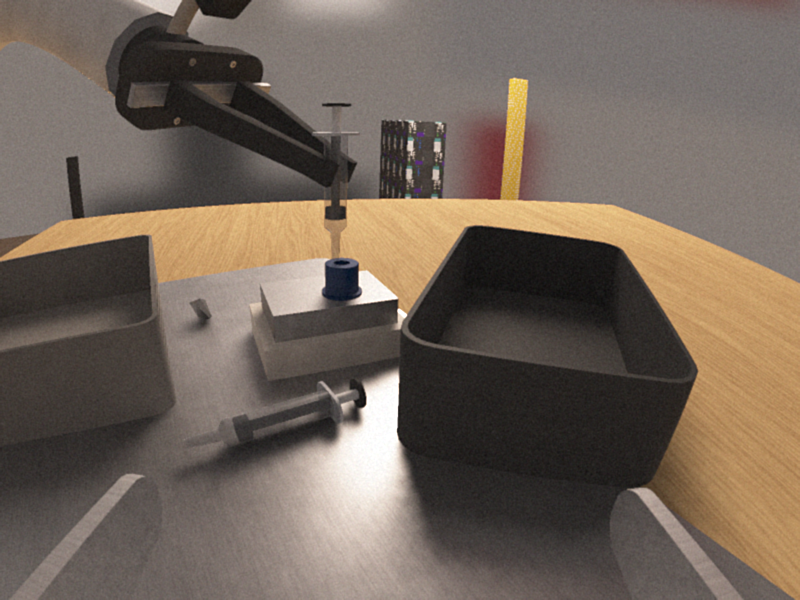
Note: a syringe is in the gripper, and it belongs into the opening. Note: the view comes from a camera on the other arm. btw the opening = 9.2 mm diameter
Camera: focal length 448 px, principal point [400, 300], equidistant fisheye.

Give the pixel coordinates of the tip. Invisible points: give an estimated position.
[335, 259]

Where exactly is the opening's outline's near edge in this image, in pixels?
[341, 265]

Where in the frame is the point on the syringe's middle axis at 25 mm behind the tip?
[335, 214]

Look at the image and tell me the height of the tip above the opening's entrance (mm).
3 mm

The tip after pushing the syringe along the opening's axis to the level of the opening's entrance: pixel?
[335, 264]

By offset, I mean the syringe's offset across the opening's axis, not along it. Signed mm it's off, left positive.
3 mm
